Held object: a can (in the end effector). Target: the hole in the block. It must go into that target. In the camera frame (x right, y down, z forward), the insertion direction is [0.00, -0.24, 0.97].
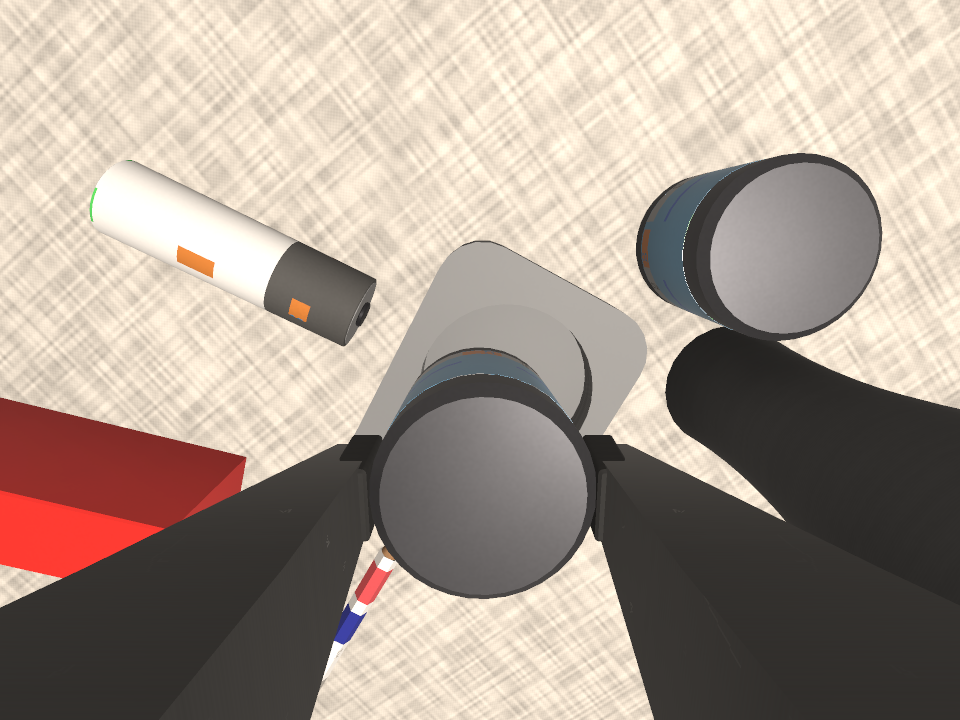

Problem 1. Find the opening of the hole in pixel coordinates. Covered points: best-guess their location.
(505, 390)
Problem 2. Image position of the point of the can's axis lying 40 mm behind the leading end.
(482, 478)
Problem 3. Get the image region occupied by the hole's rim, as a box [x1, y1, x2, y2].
[419, 304, 591, 469]
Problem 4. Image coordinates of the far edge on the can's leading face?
(483, 484)
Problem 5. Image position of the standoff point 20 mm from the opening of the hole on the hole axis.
(509, 415)
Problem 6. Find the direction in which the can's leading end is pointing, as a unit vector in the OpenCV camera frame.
[-0.02, -0.15, 0.99]
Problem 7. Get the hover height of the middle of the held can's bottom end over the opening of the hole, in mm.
12 mm
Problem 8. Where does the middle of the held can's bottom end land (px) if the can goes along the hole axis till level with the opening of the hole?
(479, 405)
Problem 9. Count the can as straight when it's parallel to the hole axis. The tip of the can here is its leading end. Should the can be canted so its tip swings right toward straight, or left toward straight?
Right
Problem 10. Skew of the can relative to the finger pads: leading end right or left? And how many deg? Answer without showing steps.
left, 1°
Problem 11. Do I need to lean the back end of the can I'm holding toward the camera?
No.
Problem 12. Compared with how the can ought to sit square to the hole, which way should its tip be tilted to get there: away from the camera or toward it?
Toward it
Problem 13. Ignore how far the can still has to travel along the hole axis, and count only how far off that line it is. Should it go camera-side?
Yes.
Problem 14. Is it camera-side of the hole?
No.
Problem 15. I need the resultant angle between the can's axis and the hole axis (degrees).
6°
